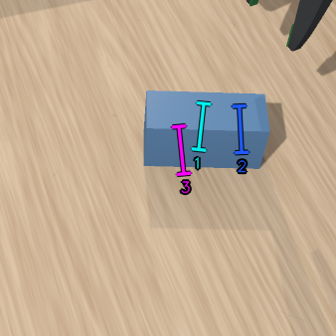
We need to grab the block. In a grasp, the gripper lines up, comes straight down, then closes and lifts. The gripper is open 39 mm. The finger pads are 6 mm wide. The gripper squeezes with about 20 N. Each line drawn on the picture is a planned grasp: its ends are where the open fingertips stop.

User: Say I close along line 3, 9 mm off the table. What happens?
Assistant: A finger hits the block on the way in.
